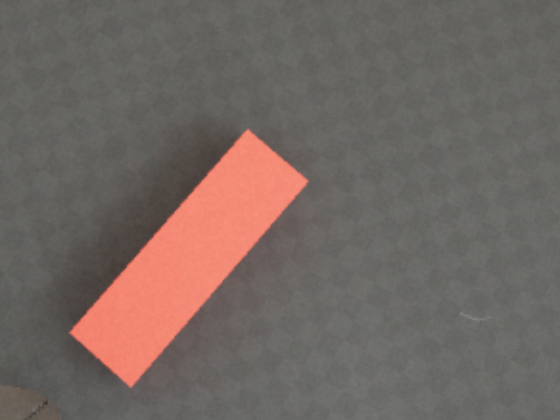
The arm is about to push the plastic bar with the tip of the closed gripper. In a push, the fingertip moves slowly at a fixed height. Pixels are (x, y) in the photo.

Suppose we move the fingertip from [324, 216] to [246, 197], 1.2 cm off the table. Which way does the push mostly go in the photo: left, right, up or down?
left

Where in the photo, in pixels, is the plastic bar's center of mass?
[189, 257]

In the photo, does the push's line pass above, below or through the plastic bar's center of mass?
Above it

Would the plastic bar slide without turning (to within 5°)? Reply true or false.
false
